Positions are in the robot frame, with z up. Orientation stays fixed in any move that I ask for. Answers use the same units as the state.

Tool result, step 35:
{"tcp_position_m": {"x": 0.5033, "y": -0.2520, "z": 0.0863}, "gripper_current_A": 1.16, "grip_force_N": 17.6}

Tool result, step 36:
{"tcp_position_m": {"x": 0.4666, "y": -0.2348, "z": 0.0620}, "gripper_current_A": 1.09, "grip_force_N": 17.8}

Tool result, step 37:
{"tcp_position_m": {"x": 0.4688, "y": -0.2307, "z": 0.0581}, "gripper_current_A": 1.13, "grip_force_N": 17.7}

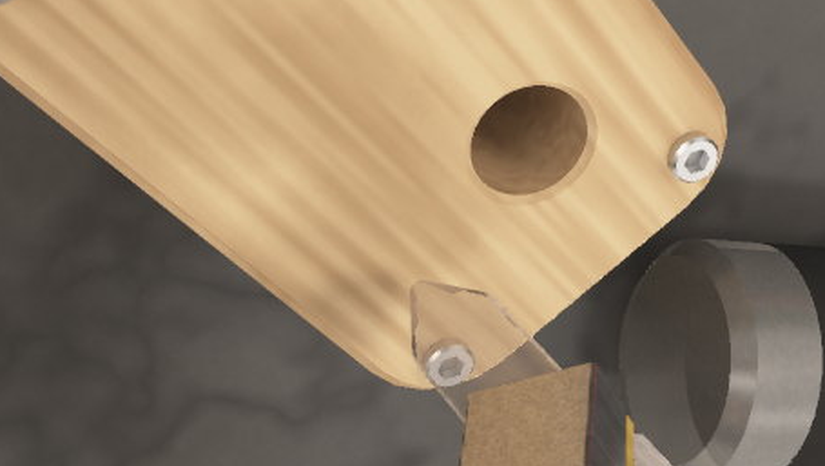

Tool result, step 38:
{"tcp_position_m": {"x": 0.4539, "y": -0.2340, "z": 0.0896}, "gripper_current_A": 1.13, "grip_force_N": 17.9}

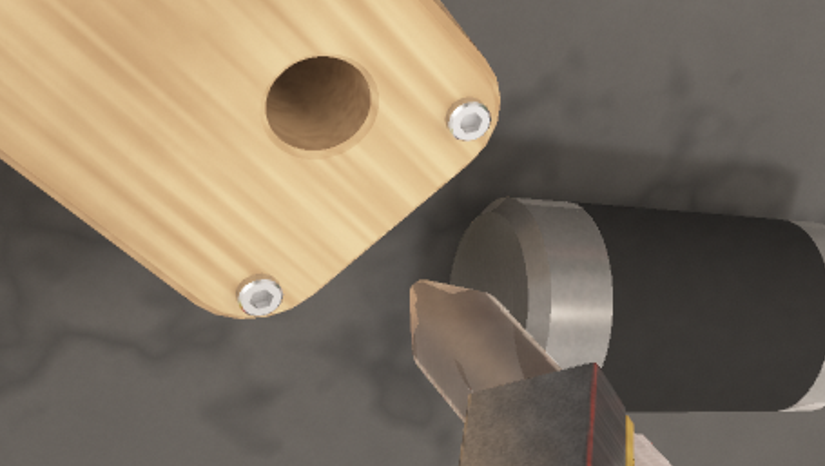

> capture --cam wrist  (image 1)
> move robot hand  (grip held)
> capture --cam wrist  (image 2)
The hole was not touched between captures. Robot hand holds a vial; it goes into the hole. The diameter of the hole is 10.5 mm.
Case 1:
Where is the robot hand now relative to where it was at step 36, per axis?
{"x": -0.0127, "y": 0.0008, "z": 0.0276}
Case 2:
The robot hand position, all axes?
{"x": 0.4539, "y": -0.2340, "z": 0.0896}
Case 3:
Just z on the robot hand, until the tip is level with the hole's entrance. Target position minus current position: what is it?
{"x": 0.0000, "y": 0.0000, "z": -0.0353}
